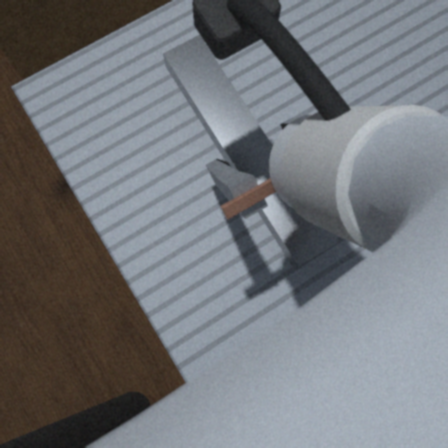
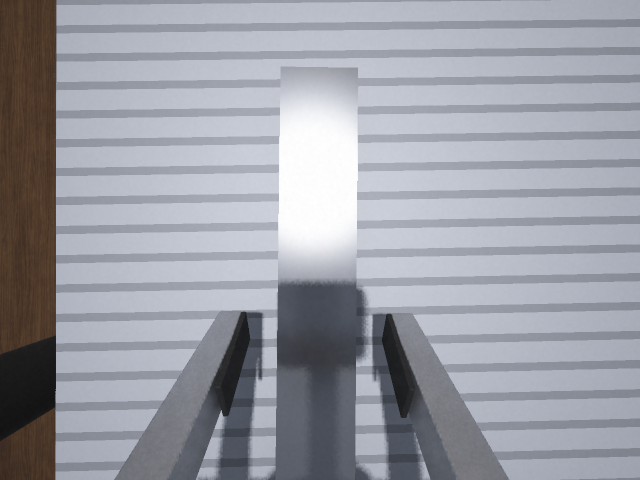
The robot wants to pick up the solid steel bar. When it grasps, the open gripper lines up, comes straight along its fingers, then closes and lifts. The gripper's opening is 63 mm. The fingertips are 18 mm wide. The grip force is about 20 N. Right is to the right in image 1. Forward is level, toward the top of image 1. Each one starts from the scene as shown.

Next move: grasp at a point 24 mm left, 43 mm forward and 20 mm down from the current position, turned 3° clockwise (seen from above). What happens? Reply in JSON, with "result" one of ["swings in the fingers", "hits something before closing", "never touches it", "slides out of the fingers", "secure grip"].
{"result": "swings in the fingers"}

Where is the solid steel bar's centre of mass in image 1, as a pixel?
[245, 148]

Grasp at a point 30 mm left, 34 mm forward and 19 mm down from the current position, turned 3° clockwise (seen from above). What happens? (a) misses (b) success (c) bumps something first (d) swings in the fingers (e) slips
d
